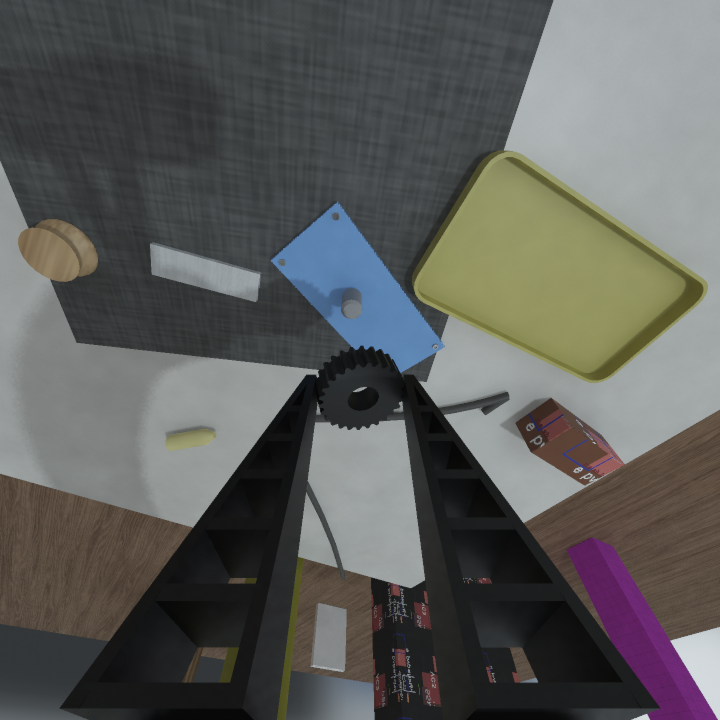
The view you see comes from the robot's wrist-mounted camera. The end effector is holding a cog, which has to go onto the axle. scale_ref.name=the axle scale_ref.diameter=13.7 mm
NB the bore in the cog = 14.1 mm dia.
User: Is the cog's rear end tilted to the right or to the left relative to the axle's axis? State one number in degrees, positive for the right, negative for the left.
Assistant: 13

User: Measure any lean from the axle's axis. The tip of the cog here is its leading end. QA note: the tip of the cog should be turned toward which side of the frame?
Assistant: Right

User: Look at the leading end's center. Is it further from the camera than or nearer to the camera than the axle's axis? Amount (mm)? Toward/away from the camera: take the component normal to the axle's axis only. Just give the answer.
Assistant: further, 2.2 mm
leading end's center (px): (357, 380)
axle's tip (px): (351, 310)
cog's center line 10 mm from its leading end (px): (361, 394)
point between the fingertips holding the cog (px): (360, 385)
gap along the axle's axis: 67.8 mm
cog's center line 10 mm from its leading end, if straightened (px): (356, 394)
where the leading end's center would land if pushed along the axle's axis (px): (357, 314)
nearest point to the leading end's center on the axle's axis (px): (348, 376)
